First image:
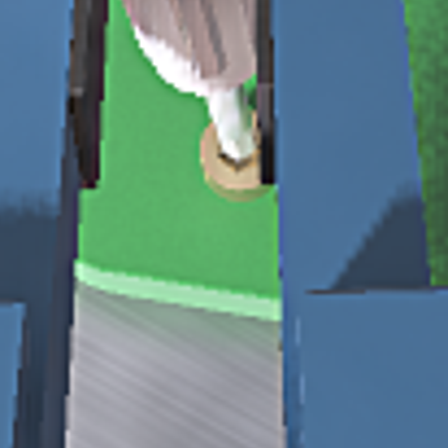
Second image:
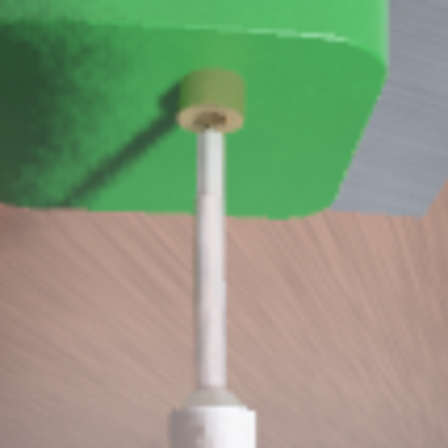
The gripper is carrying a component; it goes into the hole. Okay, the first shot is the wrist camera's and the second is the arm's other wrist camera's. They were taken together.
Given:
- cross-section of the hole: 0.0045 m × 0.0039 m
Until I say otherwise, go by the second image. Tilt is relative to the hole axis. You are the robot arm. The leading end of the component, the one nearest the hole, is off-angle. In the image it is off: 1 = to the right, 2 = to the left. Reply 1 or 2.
2
